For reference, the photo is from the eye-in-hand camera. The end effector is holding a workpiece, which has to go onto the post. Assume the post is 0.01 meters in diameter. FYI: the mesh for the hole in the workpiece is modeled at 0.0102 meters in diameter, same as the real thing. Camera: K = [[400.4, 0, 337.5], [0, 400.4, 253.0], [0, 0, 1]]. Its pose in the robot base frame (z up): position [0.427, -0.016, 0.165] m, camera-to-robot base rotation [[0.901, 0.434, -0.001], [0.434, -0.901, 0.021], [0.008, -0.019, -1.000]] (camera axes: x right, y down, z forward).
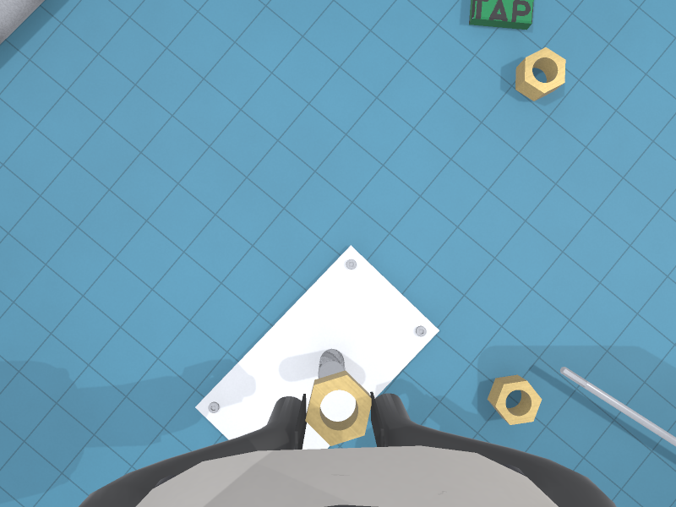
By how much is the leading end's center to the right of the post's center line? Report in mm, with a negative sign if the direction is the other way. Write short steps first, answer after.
Leading end at (337, 402), post at (331, 374)
Gap along the axis ≈ 28.9 mm
Pushed straight on, it lands at (337, 374)
Its miss has a component of 5.5 px right
Scale that way ≈ 2.8 px/mm
Offset = 5.5 / 2.8 = 2.0 mm
Final answer: 2.0
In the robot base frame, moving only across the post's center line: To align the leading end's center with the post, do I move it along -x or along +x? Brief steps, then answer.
Move right ≈ -2.0 mm, along [0.90, 0.43, 0.00]
Move to the far side ≈ 0.0 mm, along [0.43, -0.90, 0.00]
x: -2.0 × 0.9 + 0.0 × 0.43 = -1.8 mm
Final answer: -x
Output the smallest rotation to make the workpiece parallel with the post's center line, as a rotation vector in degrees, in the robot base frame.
[7, 1, 0]
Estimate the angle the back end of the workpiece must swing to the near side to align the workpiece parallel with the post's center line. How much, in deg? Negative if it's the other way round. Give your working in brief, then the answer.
If it were straight, the workpiece would be seen about 19° from end-on
It's seen about 13° from end-on
Its back end leans 19 - 13 = 6° to the near side, so its leading end points to the far side
Final answer: -6
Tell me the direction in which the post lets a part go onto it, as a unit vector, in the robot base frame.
[0.00, 0.00, -1.00]
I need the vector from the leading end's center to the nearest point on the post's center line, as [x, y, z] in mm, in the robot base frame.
[-1.8, -0.9, 0.0]
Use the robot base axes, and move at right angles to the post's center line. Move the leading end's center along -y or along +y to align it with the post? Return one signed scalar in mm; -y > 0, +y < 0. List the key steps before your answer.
Move right ≈ -2.0 mm, along [0.90, 0.43, 0.00]
Move to the far side ≈ 0.0 mm, along [0.43, -0.90, 0.00]
y: -2.0 × 0.43 + 0.0 × -0.9 = -0.9 mm
Final answer: 0.9
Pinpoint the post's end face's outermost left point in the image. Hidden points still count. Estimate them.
(318, 374)
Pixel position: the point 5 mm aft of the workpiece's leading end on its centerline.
(338, 406)
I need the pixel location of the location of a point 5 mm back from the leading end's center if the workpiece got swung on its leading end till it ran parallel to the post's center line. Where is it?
(338, 409)
